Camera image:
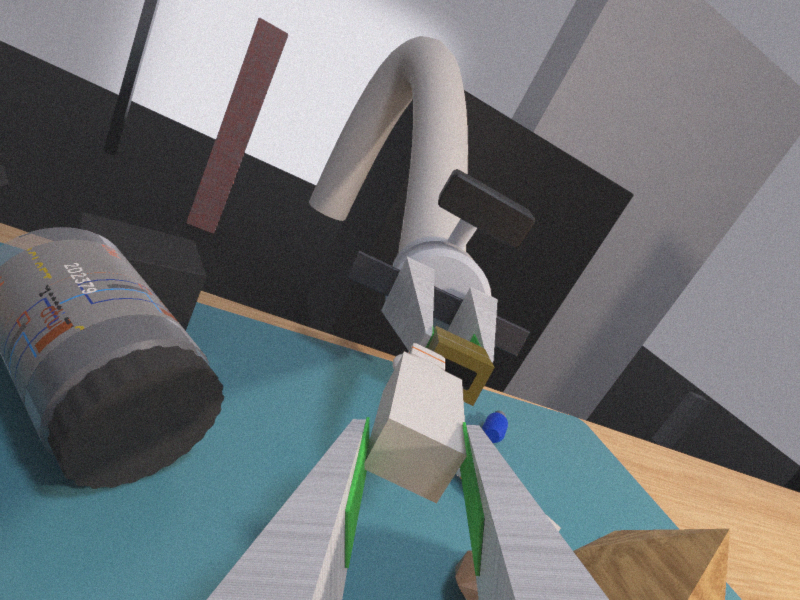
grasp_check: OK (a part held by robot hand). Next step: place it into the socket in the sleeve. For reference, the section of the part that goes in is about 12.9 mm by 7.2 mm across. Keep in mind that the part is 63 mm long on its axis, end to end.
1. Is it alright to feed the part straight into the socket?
No. Swing the part's tail end 5 degrees right and 4 degrees closer to the camera, pivoting on its tip. Shift the part 10.2 mm right and 10.3 mm farther from the camera. Then slide it straight in.
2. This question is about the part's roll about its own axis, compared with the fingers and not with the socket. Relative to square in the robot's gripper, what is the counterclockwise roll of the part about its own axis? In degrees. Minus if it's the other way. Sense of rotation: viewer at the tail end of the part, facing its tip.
-24
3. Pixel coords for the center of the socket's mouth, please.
(456, 374)
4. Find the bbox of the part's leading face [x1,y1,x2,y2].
[409, 343, 441, 368]
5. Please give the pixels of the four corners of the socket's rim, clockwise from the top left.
(444, 357), (477, 372), (468, 391), (434, 376)
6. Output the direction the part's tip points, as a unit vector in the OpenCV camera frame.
[0.10, -0.28, 0.95]
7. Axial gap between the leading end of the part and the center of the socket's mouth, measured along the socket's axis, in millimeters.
3.2 mm
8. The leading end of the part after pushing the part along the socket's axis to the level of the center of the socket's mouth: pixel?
(424, 353)
